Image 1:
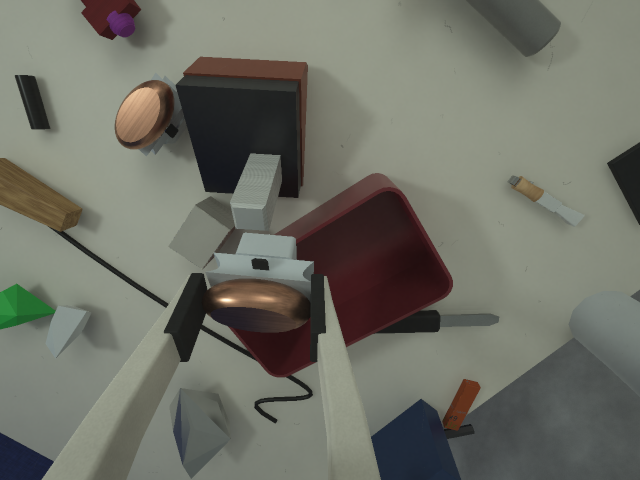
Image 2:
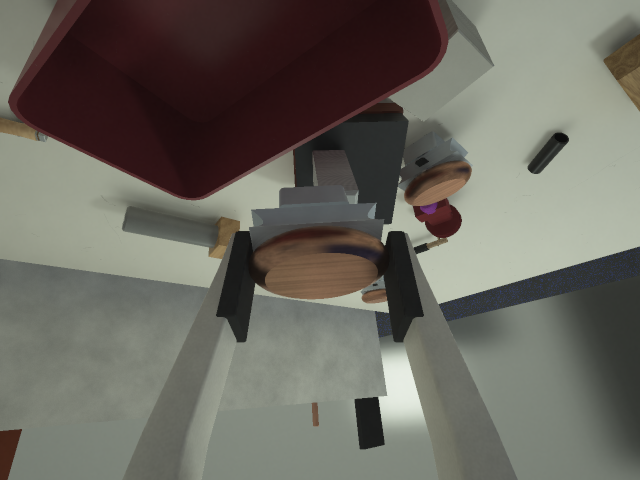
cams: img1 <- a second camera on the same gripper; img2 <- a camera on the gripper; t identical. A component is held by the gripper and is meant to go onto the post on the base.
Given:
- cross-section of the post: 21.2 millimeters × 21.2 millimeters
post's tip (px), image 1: [249, 219]
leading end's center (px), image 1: [271, 252]
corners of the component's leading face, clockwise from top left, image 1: [242, 231], [295, 236], [297, 270], [249, 266]
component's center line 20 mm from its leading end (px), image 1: [263, 279]
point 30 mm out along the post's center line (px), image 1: [236, 256]
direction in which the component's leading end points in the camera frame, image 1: [0.09, -0.72, 0.69]
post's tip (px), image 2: [338, 209]
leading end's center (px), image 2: [312, 213]
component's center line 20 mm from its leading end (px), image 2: [316, 238]
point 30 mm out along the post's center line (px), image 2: [346, 243]
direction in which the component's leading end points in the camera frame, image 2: [-0.11, -0.60, 0.79]
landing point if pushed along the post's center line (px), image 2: [310, 196]
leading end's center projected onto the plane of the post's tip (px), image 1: [276, 232]

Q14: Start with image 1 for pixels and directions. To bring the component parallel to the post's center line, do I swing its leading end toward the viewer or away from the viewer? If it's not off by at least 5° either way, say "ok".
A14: ok

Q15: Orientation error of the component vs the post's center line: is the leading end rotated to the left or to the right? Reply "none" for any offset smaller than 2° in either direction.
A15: none

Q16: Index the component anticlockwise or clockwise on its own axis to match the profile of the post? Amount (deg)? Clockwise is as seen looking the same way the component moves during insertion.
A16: anticlockwise, 0.1°

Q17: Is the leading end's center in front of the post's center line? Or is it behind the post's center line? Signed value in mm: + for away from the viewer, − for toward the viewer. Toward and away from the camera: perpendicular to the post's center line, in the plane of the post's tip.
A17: 4.3

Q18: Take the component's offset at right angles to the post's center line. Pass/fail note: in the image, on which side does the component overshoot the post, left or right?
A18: Right

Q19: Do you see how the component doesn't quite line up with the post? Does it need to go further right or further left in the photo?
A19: It needs to go further left.
